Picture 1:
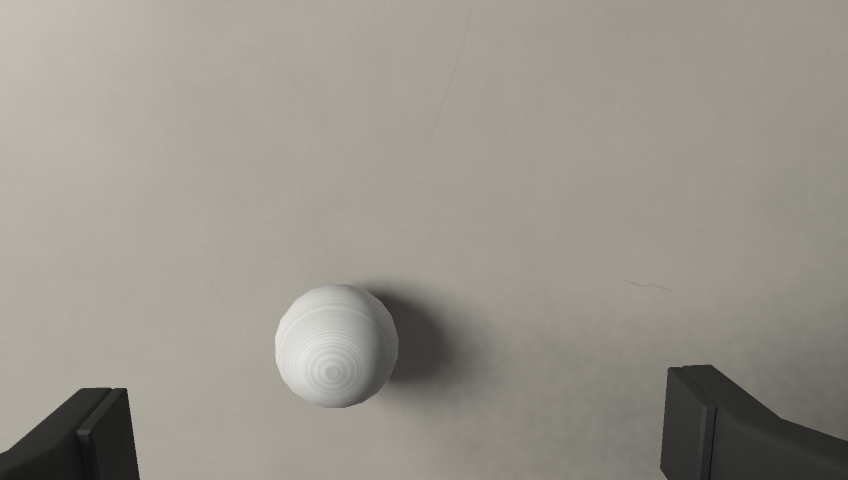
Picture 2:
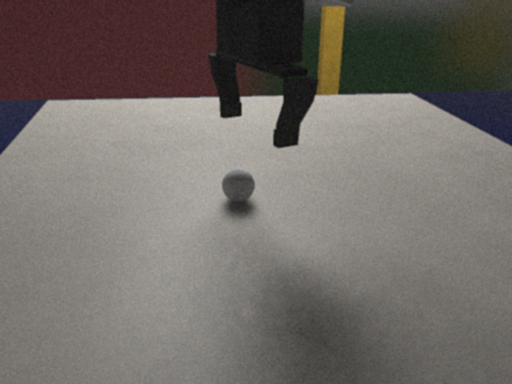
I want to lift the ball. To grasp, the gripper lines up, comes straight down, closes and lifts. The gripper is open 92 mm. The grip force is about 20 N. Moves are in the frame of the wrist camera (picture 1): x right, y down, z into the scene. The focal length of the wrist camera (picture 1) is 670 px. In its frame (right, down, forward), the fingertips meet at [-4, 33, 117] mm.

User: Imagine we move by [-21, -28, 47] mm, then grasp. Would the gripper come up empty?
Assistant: Yes.
